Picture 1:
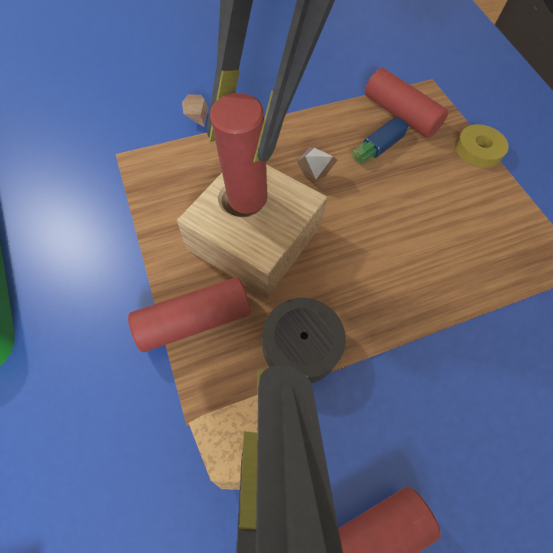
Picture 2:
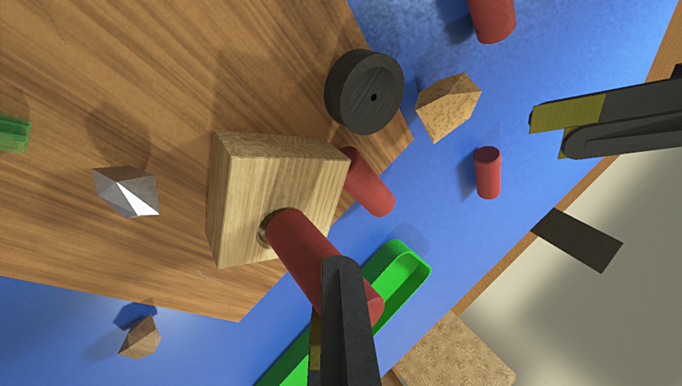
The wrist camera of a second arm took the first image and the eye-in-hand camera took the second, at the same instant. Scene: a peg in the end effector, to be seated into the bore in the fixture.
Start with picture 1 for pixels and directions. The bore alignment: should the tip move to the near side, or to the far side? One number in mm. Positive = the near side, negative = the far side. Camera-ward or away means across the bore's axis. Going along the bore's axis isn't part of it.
-2.6

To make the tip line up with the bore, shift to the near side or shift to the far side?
Far side

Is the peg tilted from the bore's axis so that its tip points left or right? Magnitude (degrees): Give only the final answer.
3 deg right

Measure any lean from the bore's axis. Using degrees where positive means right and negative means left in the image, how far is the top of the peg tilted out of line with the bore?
-3°

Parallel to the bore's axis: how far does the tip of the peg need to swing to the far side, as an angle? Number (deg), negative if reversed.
-4

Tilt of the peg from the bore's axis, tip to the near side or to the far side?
Far side
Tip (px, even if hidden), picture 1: (247, 197)
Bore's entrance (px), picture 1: (241, 198)
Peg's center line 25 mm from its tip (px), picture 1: (244, 170)
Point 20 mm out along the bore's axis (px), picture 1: (240, 175)
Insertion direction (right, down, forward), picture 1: [-0.03, 0.44, 0.90]
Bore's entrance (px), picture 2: (281, 228)
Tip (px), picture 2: (284, 226)
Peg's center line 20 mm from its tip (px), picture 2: (303, 249)
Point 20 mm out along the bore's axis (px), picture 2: (296, 252)
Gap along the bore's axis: 3.6 mm
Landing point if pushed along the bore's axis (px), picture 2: (282, 222)
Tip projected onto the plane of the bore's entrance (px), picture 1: (247, 201)

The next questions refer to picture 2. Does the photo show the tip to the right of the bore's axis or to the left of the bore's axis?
Right
